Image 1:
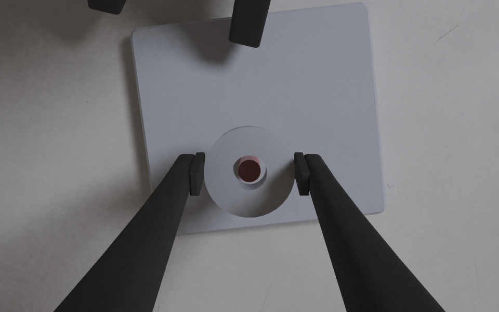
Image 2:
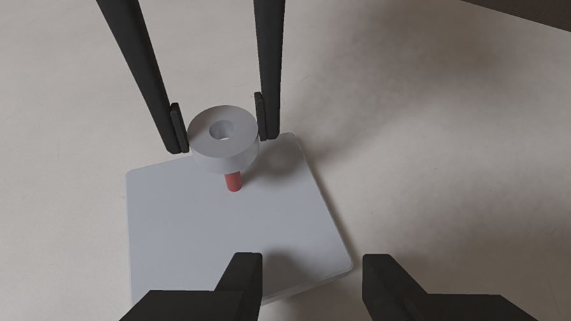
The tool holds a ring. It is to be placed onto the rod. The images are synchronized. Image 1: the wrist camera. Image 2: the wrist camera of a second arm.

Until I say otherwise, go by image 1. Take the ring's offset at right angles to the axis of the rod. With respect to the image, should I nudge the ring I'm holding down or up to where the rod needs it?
down
